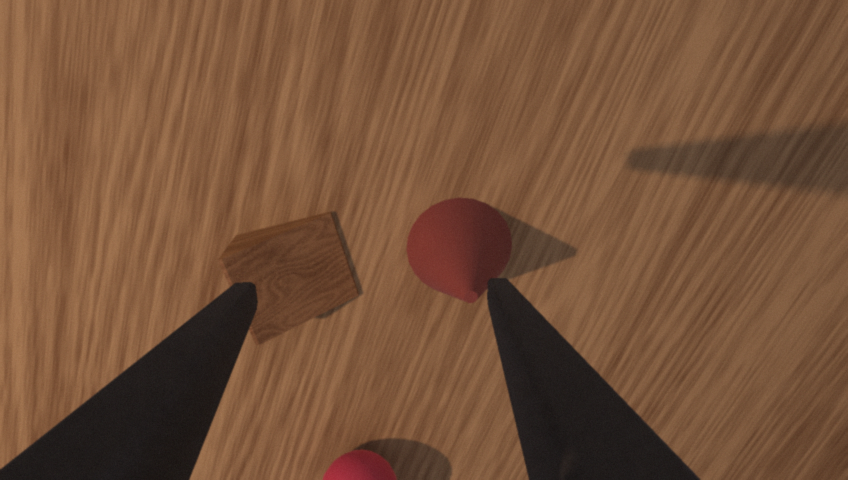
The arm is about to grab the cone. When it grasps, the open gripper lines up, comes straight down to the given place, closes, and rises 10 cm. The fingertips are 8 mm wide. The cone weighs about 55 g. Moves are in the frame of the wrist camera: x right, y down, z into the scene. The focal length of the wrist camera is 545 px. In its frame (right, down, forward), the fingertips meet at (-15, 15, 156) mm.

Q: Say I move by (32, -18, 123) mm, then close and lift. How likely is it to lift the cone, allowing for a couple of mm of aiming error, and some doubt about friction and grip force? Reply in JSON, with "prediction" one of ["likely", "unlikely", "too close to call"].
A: {"prediction": "unlikely"}

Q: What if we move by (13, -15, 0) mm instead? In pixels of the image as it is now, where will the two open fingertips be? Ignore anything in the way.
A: (303, 241) and (533, 238)

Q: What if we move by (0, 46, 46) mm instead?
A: (294, 407) and (473, 402)

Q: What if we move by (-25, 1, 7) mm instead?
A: (178, 296) and (400, 292)

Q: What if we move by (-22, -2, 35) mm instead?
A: (224, 277) and (413, 274)

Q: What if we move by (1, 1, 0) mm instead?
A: (261, 298) and (491, 293)

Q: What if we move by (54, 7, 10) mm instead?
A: (444, 313) and (658, 309)

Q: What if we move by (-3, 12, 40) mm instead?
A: (281, 314) and (465, 311)

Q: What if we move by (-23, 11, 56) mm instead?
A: (242, 308) and (412, 305)
